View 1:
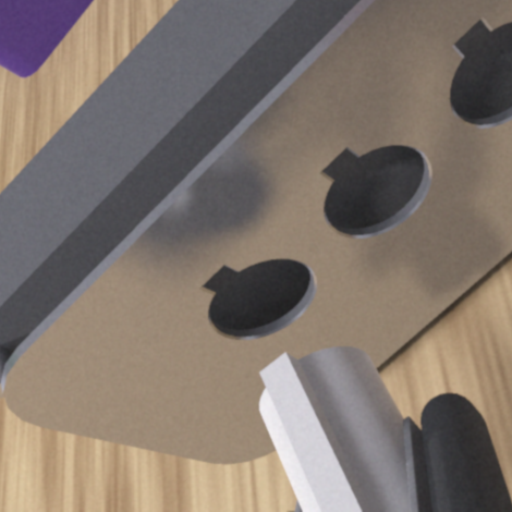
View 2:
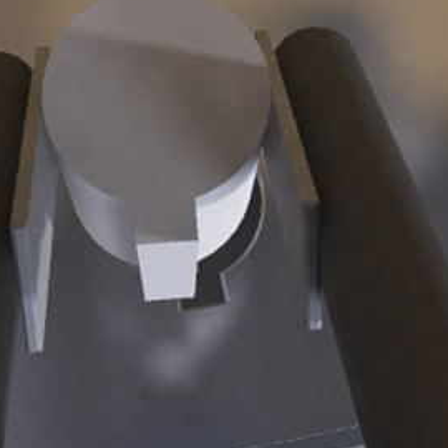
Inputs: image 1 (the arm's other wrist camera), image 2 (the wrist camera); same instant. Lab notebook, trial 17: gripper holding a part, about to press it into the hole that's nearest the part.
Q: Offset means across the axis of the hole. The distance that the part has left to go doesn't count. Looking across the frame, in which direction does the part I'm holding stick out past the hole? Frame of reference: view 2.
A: To the left.
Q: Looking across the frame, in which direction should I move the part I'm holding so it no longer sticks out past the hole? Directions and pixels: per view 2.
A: To the right.
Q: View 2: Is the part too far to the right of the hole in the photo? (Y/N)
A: N
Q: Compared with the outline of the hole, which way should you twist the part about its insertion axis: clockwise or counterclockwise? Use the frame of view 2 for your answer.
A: Twist it counterclockwise.
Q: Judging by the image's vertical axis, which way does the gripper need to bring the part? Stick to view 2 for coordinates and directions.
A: Up
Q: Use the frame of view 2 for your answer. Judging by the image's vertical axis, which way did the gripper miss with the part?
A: Down
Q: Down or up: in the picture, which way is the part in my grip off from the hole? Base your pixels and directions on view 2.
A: down
